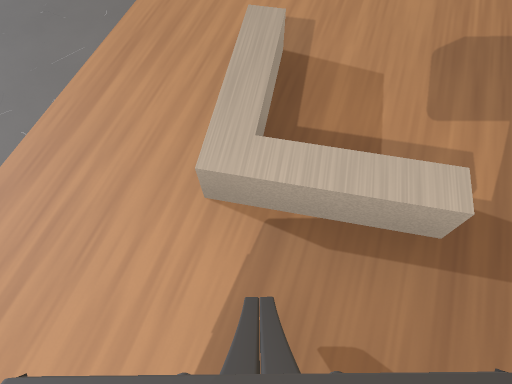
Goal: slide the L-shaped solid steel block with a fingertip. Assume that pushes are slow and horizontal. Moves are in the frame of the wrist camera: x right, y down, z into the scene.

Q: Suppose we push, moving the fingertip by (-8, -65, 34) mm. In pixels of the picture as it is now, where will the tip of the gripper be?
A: (241, 143)

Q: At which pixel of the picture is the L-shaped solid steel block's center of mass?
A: (290, 134)

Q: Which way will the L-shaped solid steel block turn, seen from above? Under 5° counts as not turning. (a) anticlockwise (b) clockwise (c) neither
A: b

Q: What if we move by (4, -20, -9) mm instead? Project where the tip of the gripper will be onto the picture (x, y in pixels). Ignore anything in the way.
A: (269, 254)
